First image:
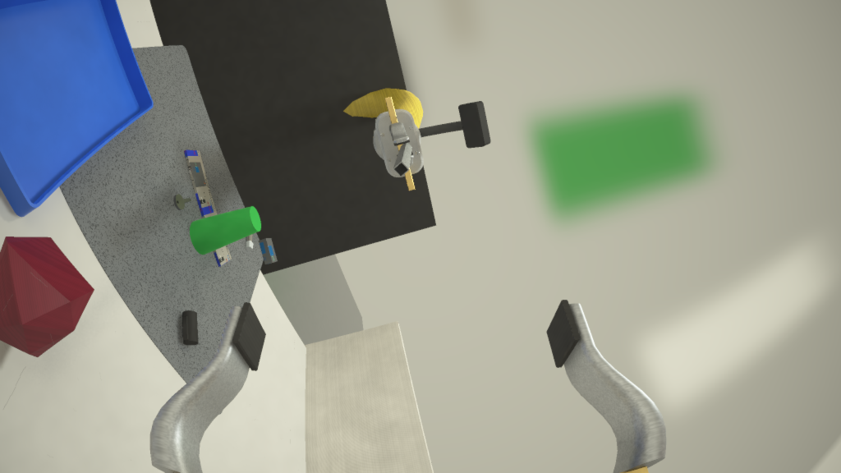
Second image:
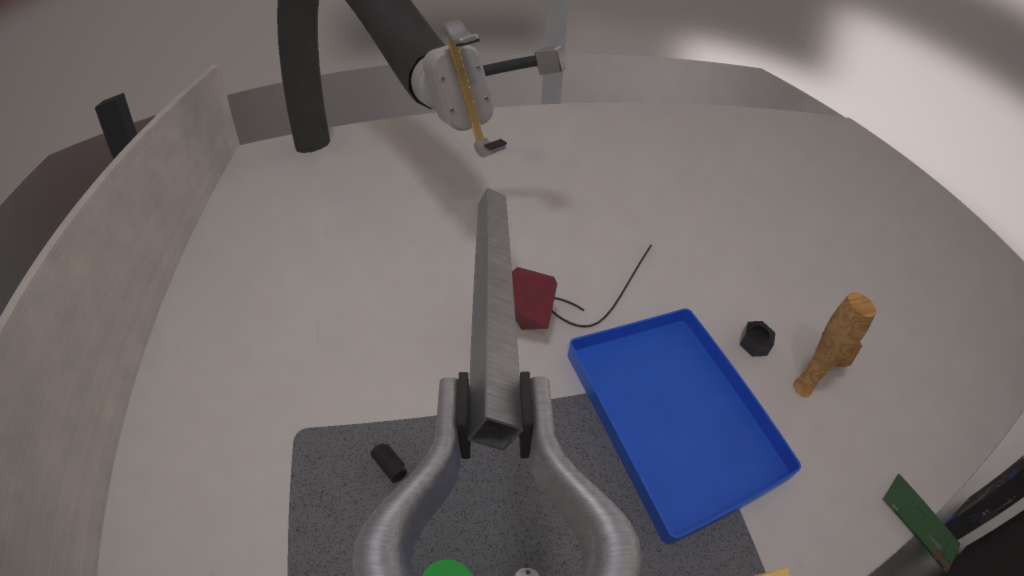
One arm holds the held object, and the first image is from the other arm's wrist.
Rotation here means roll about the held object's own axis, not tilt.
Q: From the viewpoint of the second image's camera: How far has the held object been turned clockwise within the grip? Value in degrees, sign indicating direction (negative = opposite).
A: +28
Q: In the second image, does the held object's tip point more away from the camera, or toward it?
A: away
